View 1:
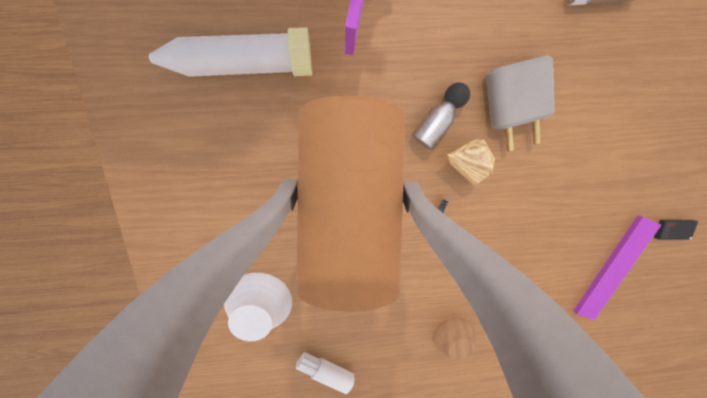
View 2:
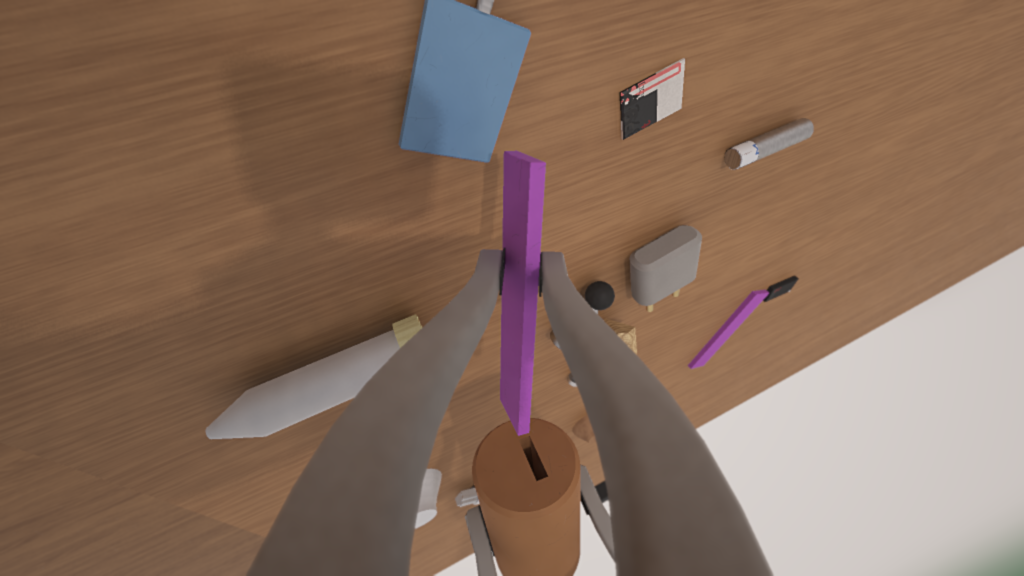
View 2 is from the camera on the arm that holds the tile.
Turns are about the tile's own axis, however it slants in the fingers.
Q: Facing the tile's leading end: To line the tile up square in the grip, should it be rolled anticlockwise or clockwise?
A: Anticlockwise
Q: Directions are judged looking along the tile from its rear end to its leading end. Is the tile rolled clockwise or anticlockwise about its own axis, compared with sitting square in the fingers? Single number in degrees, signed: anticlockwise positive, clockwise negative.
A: 23
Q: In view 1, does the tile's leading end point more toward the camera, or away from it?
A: Toward
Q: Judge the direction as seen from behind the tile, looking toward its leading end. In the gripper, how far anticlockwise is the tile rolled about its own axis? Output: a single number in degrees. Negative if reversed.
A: 23
